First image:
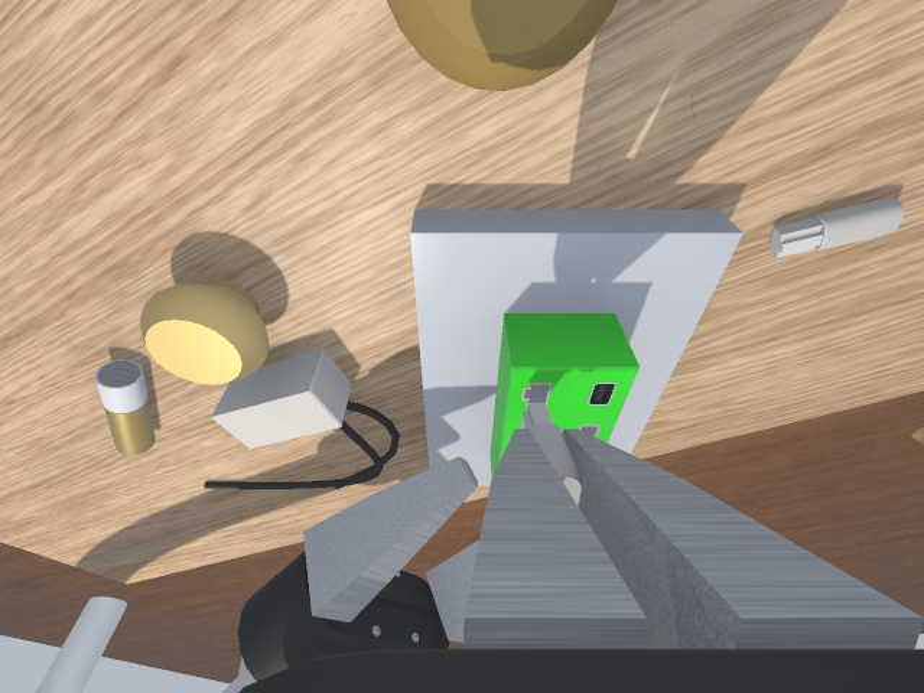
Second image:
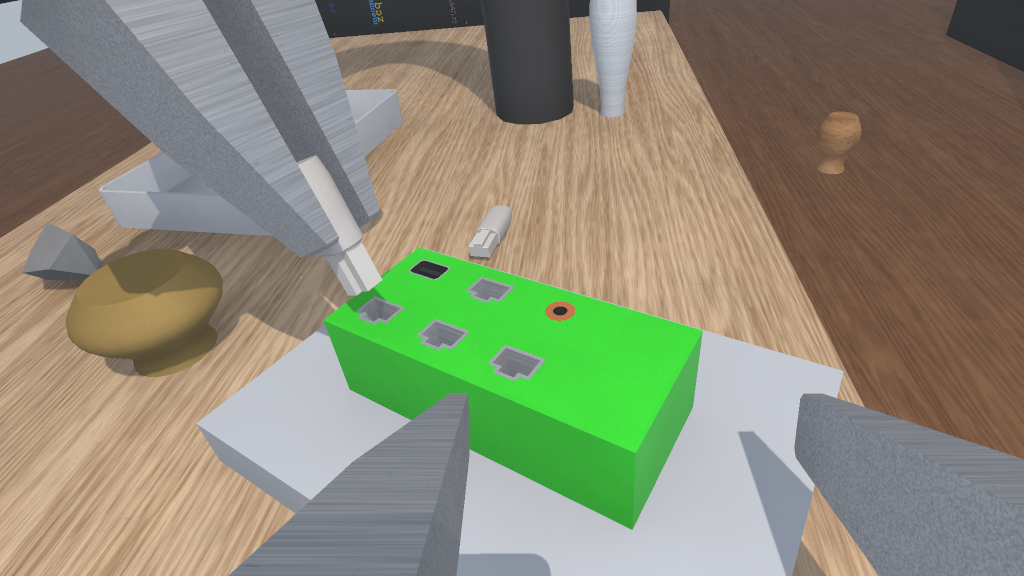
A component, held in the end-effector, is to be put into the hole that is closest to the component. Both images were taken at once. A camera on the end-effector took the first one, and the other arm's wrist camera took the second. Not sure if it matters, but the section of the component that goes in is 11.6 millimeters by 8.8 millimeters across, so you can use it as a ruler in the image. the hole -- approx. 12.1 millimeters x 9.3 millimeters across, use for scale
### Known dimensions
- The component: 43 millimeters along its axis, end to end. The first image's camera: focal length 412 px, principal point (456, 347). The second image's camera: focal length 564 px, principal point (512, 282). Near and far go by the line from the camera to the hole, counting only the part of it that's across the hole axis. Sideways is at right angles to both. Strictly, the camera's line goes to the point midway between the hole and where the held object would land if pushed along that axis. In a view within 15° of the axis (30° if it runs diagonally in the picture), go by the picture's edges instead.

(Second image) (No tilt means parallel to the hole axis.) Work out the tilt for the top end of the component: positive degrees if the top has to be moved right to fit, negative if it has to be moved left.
+11°

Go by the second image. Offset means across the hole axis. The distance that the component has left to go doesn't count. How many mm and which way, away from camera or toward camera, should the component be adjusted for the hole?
1.7 mm away from the camera.

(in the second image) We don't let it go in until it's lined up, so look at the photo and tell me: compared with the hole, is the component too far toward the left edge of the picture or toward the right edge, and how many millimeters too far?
Toward the left edge, 2.5 mm

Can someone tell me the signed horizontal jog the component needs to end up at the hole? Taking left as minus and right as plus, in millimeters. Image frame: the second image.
+2.5 mm

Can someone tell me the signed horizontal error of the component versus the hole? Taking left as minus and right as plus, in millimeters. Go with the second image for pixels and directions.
-2.5 mm

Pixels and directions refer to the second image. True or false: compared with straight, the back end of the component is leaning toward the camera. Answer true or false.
false

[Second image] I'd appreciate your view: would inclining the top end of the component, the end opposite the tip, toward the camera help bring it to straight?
Yes
